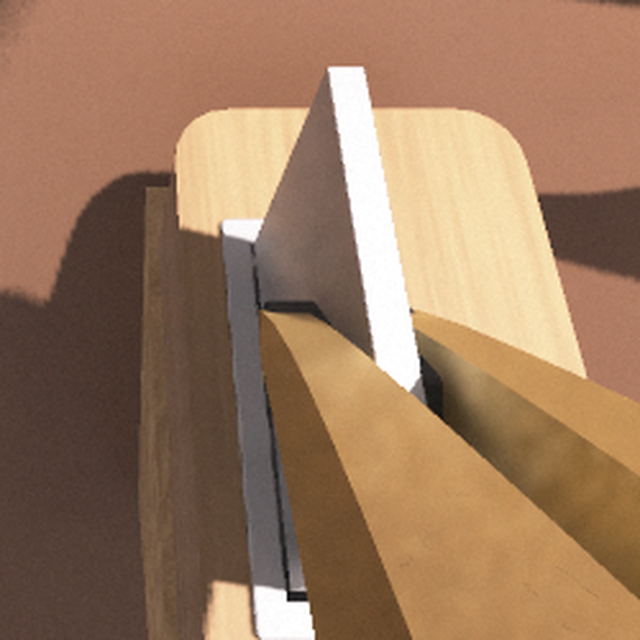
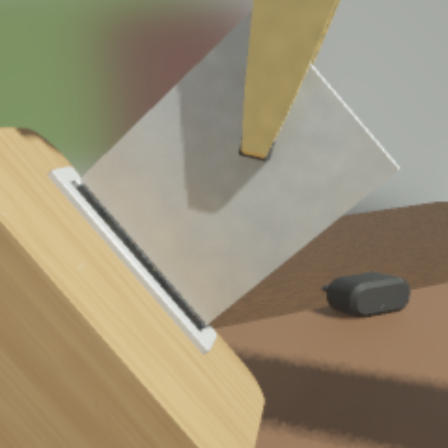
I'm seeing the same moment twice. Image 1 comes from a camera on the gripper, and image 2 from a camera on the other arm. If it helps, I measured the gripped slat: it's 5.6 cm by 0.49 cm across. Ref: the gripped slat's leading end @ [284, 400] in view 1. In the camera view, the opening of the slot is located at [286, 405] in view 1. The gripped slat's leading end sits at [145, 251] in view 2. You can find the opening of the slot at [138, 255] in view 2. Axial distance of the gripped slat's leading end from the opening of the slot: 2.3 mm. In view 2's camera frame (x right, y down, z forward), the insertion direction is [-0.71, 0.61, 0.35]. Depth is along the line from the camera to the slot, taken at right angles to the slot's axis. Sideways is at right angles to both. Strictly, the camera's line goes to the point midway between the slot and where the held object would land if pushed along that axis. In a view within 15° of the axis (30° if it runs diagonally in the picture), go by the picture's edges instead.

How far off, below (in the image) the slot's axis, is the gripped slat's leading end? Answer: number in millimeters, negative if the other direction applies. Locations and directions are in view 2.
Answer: 0

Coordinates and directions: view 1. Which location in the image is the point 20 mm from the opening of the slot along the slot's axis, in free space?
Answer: [308, 378]

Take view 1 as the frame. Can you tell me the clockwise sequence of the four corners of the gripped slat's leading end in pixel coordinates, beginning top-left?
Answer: [254, 242], [280, 242], [322, 591], [290, 591]

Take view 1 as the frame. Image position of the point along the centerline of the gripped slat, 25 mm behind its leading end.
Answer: [313, 364]

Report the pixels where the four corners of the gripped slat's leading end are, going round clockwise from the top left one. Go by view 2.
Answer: [79, 179], [84, 177], [209, 320], [206, 325]

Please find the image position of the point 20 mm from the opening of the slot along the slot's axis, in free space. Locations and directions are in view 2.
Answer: [188, 210]

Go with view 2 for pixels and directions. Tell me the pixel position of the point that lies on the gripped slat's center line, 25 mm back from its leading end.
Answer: [209, 194]

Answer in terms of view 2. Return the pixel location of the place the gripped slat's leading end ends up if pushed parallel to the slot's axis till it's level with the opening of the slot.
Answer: [139, 255]

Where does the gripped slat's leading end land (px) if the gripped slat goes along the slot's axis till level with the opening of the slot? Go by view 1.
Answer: [282, 403]

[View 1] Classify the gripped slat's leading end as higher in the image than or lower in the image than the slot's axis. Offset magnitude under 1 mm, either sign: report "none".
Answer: none
